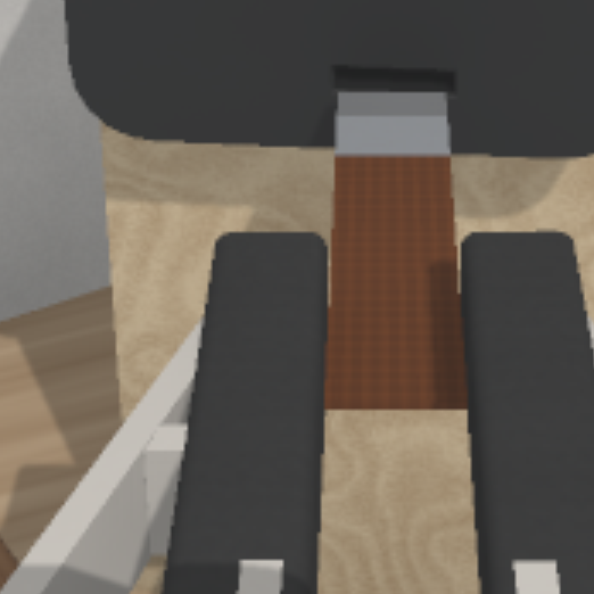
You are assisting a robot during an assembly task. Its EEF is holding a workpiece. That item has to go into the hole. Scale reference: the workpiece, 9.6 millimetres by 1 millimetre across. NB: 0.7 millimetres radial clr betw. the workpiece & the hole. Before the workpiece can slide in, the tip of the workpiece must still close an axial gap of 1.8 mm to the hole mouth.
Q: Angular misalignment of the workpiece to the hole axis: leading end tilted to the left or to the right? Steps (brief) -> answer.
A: Leading end at (391, 97)
30 mm back along its center line: (394, 309)
If it were straight, that would be at (356, 308)
The difference has a component of 37.5 px to the right
At about 13.75 px/mm, that's 37.5 / 13.75 = 2.7 mm
Its rear end leans asin(2.7 / 30) = 5° that way, so its leading end points to the left
Answer: left
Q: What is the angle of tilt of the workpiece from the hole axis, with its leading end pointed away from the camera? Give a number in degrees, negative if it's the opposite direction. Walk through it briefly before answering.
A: Leading end at (391, 97)
30 mm back along its center line: (394, 309)
If it were straight, that would be at (356, 308)
The difference has a component of 4.6 px nearer to the camera
At about 11.51 px/mm, that's 4.6 / 11.51 = 0.4 mm
Its rear end leans asin(0.4 / 30) = 1° that way, so its leading end points further from the camera
Answer: +1
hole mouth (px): (393, 81)
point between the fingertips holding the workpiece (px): (394, 282)
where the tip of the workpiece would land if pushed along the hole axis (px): (393, 86)
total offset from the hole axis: 0.5 mm
